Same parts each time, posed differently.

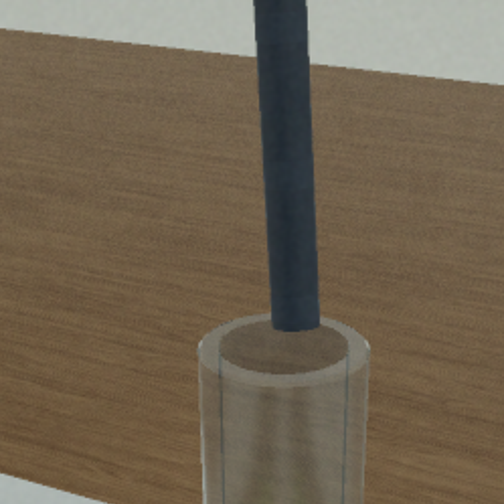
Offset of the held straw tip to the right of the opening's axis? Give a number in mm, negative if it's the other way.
1.3
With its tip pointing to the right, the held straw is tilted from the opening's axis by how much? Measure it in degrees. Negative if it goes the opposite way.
3
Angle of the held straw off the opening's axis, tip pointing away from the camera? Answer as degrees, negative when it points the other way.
-10

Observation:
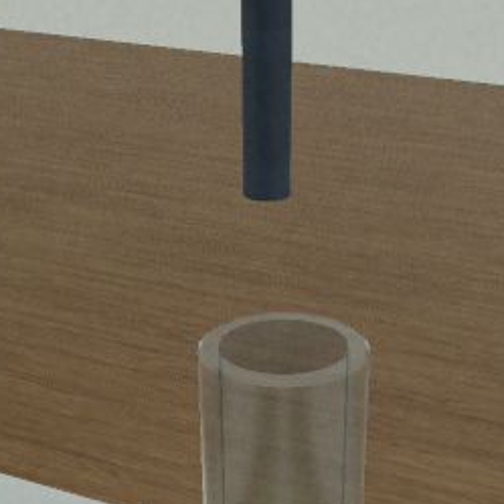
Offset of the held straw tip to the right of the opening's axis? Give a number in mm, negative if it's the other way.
-1.8
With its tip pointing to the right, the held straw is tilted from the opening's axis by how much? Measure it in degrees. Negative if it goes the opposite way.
0
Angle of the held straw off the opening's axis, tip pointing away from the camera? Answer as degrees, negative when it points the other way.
0

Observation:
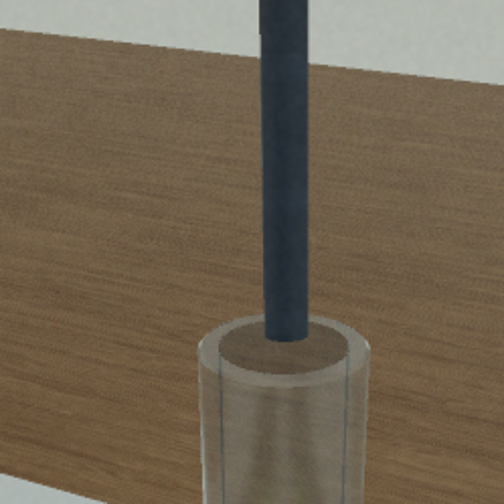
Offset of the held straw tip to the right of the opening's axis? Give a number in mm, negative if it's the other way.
0.3
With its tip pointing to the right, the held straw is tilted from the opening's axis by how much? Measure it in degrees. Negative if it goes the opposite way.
1
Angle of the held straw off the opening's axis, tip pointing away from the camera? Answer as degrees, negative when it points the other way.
-9

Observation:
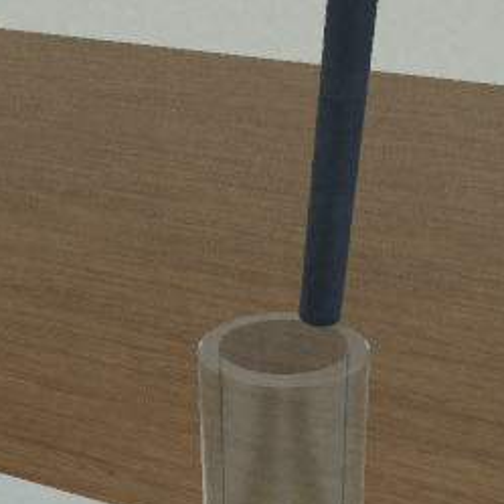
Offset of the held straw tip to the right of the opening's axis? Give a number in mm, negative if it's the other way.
4.0
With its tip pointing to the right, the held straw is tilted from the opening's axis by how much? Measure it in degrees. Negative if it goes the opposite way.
-4
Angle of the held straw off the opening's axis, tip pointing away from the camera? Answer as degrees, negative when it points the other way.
10

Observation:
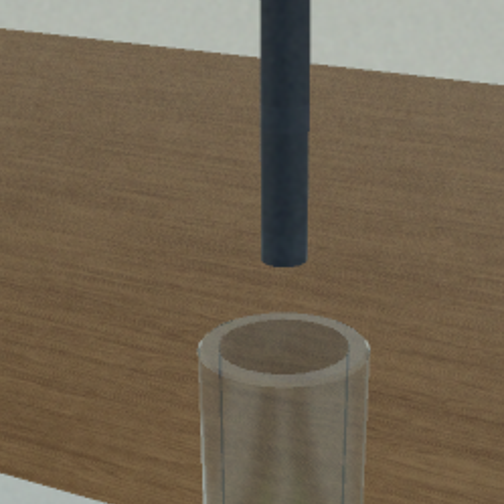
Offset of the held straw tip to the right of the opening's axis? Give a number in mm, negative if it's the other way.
0.0
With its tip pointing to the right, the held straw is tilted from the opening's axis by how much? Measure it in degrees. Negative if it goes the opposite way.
0
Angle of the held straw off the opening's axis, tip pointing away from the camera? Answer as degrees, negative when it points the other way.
0
